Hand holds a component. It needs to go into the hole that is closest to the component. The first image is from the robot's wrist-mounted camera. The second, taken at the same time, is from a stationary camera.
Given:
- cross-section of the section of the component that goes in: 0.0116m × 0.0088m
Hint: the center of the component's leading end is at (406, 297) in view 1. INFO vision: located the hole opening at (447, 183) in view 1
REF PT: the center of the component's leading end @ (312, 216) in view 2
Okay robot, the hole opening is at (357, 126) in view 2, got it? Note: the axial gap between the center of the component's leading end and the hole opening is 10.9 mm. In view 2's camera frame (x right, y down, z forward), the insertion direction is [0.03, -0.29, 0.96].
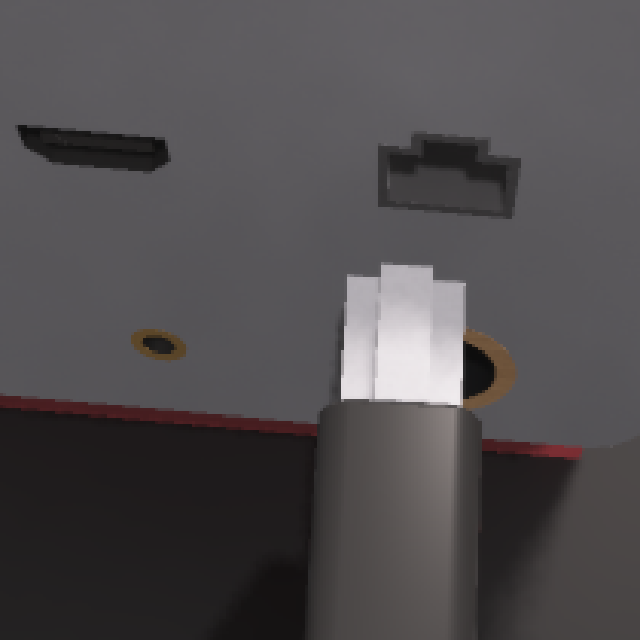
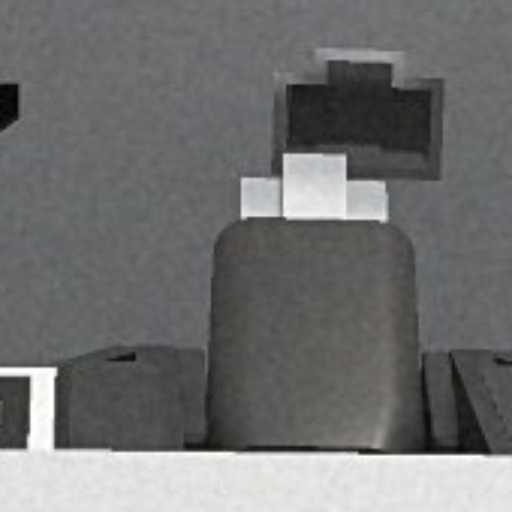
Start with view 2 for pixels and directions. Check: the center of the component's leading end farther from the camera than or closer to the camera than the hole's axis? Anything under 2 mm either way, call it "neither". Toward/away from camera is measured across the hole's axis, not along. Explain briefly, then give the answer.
View 2: tip at (312, 216), hole at (357, 126)
View 1: tip at (406, 297), hole at (447, 183)
Let g be the gap along the axis, d the offset away from view 2's camera, and s the offset to the right in view 2
s ≈ -3.0 mm
In view 2 it looks 7.6 mm out along the axis: 0.36 g + 0.93 d + 0.01 s = 7.6
In view 1 it looks 10.9 mm out along the axis: 0.78 g + 0.62 d + 0.03 s = 10.9
Solving: g = 10.9 mm, d = 4.0 mm
Answer: Farther
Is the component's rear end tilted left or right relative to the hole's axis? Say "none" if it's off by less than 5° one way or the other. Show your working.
Tip at (312, 216)
30 mm back along its center line: (313, 363)
If it were straight, that would be at (296, 366)
The difference has a component of 16.0 px right
At about 13.3 px/mm, that's 16.0 / 13.3 = 1.2 mm
Its rear end leans asin(1.2 / 30) = 2° that way, so its tip points left
Answer: none
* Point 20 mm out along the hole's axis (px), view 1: (432, 360)
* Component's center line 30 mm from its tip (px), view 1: (393, 573)
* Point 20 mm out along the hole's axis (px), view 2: (349, 217)
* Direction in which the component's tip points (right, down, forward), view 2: [-0.01, -0.28, 0.96]
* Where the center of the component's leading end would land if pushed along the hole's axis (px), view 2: (317, 167)
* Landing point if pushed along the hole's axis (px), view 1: (415, 205)
